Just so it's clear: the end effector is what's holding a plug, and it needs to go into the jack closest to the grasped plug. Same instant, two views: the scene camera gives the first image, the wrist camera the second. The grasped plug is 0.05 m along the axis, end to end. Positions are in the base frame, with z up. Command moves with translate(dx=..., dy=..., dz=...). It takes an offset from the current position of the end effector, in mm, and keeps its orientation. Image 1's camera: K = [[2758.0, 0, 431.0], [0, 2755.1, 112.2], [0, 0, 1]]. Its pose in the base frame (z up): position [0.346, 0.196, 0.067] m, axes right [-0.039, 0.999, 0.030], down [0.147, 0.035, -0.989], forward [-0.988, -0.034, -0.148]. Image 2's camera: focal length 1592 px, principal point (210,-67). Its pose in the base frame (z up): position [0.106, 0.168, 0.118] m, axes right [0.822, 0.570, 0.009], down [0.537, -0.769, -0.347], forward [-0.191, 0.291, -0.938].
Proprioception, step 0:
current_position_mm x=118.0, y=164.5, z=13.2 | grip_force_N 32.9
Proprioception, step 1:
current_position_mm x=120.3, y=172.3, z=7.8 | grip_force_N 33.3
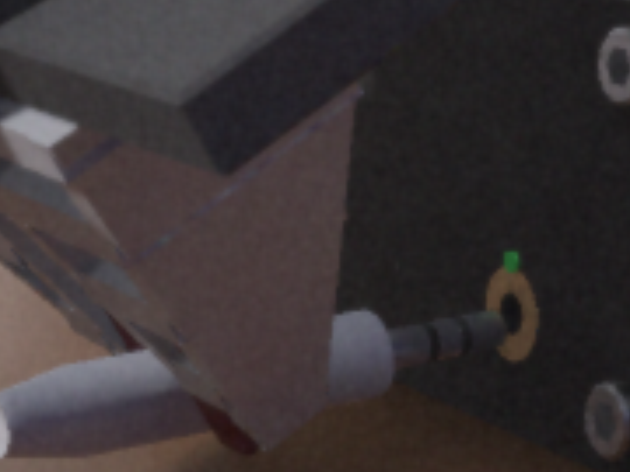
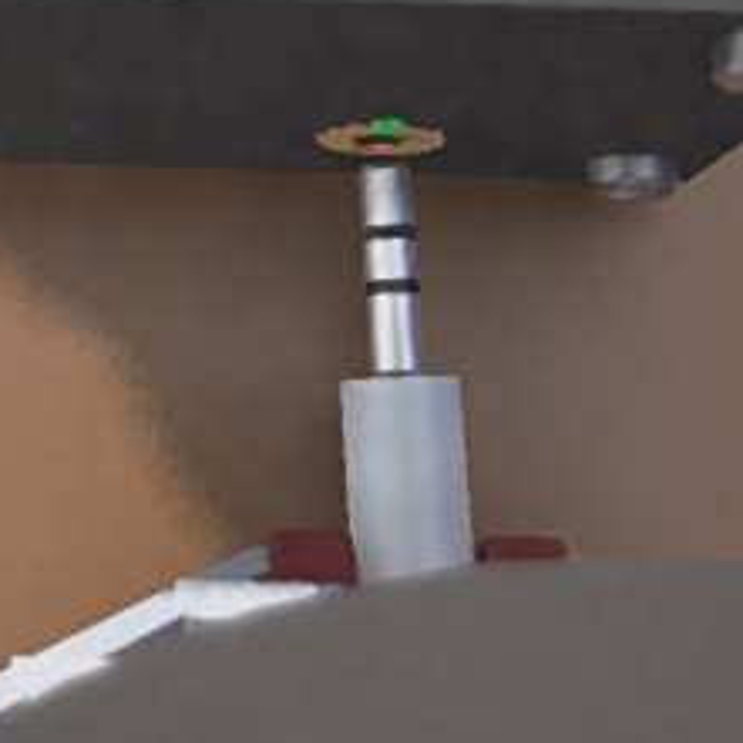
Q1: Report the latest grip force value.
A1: 33.3 N
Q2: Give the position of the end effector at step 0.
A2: x=118.0, y=164.5, z=13.2
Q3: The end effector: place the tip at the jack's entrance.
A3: translate(dx=-1.0, dy=1.0, dz=1.1)
